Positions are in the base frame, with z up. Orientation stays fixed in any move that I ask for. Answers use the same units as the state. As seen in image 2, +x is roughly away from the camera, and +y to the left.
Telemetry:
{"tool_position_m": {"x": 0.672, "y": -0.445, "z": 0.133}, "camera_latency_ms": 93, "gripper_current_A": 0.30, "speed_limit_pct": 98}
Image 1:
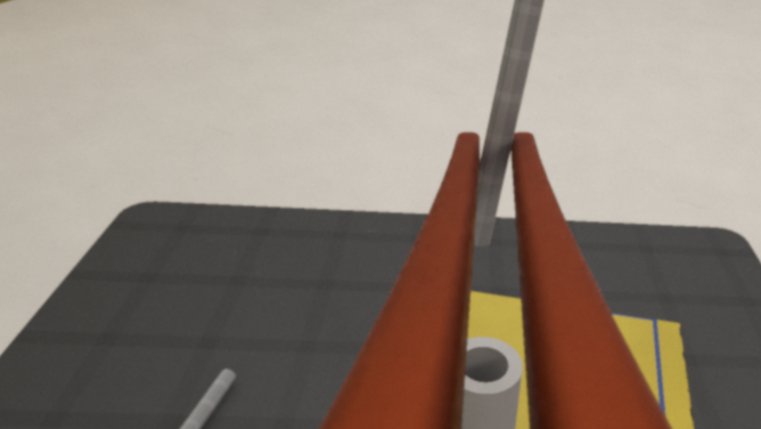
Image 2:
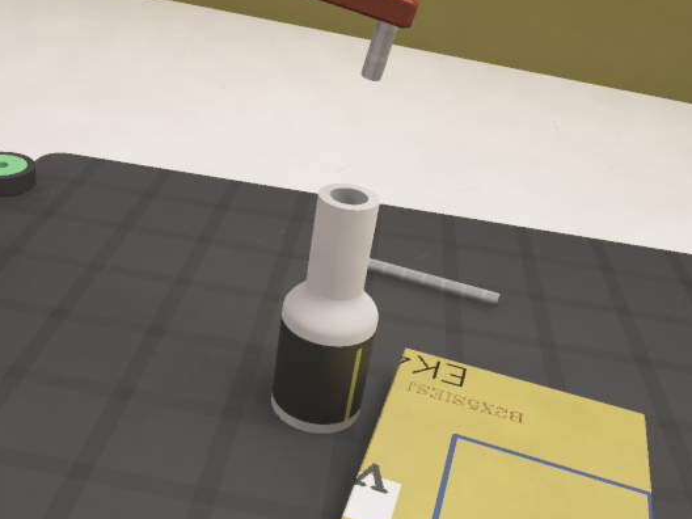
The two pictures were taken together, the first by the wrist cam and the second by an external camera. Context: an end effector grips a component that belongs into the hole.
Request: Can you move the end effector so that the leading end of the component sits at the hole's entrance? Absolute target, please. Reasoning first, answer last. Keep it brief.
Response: Now at {"x": 0.672, "y": -0.445, "z": 0.133}
Move by {"x": -0.004, "y": 0.001, "z": -0.035}
x: 0.672 - 0.004 = 0.668
y: -0.445 + 0.001 = -0.444
z: 0.133 - 0.035 = 0.098
Answer: {"x": 0.668, "y": -0.444, "z": 0.098}
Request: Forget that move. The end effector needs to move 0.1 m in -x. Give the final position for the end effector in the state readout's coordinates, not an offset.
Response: {"x": 0.572, "y": -0.445, "z": 0.133}
